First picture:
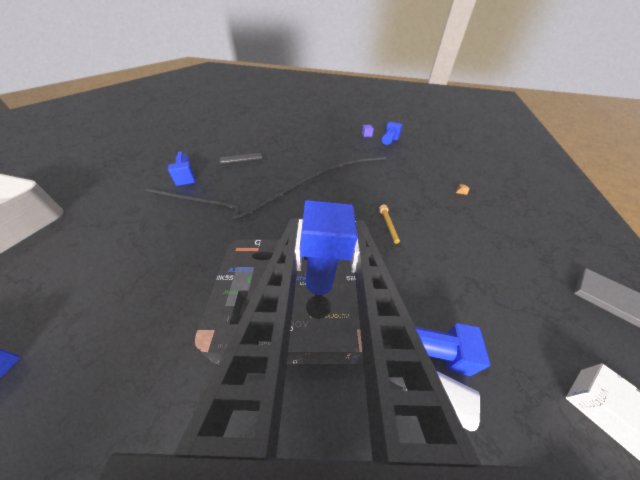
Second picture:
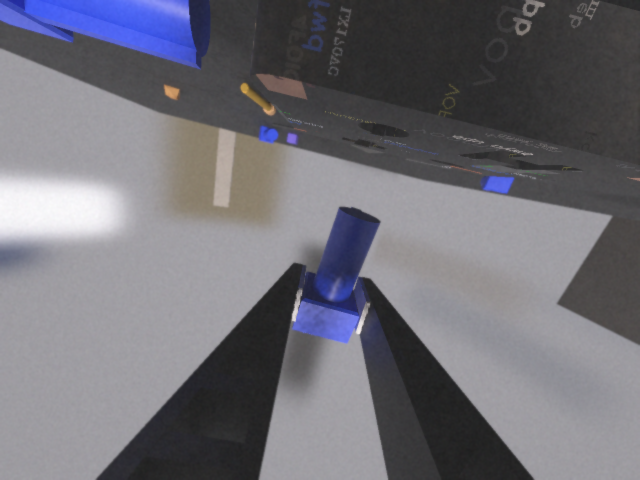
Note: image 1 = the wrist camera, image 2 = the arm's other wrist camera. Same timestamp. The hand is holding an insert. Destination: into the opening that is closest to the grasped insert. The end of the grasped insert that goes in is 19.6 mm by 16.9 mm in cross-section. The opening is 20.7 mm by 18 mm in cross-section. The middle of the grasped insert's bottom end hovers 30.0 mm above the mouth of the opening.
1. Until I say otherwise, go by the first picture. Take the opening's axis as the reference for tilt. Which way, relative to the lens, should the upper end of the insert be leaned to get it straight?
Toward the lens
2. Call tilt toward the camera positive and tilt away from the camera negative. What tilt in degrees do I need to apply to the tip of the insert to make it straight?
-2°
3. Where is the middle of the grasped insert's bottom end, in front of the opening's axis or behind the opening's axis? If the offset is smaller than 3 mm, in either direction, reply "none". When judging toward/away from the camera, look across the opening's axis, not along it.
none
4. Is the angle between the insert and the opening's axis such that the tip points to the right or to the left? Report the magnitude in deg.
5° left
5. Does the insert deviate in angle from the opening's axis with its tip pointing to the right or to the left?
Left
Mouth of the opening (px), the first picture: [318, 306]
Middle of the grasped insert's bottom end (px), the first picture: [319, 283]
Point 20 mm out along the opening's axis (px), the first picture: [319, 291]
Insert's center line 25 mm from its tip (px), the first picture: [323, 255]
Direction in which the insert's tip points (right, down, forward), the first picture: [-0.10, 0.71, 0.69]
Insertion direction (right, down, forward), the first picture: [-0.02, 0.69, 0.72]
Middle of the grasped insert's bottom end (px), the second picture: [359, 214]
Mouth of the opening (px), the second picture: [383, 130]
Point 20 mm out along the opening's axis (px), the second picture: [366, 188]
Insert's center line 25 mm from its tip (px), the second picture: [338, 269]
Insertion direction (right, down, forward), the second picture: [0.22, -0.93, -0.31]
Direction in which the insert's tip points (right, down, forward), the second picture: [0.30, -0.89, -0.34]
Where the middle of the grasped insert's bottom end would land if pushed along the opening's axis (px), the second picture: [383, 130]
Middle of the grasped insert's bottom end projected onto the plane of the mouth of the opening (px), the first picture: [318, 306]
